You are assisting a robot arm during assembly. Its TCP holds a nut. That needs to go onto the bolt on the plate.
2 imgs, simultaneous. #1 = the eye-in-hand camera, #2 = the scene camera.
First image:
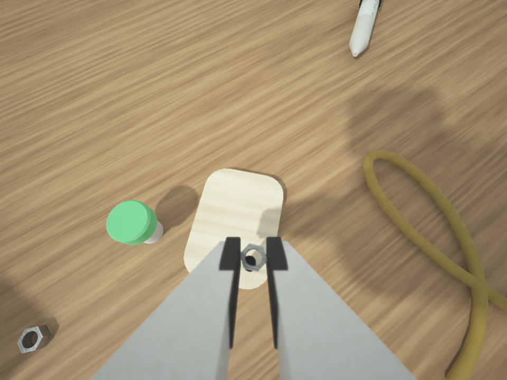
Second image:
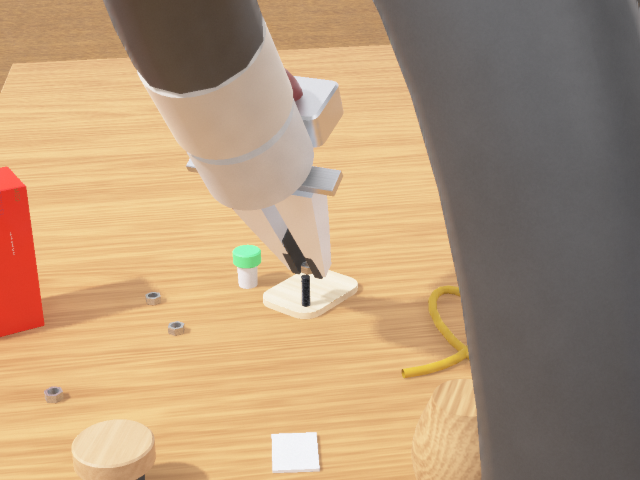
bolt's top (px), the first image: (249, 262)
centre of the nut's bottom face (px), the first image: (253, 258)
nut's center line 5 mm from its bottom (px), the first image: (253, 256)
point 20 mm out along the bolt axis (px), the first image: (248, 257)
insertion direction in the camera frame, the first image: [0.00, 0.37, 0.93]
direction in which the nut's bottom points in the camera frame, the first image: [0.03, 0.37, 0.93]
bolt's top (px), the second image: (305, 276)
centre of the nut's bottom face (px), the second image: (309, 271)
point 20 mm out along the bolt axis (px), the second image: (305, 248)
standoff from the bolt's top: 3 mm
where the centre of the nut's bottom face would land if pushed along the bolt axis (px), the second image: (309, 275)
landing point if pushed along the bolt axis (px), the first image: (253, 258)
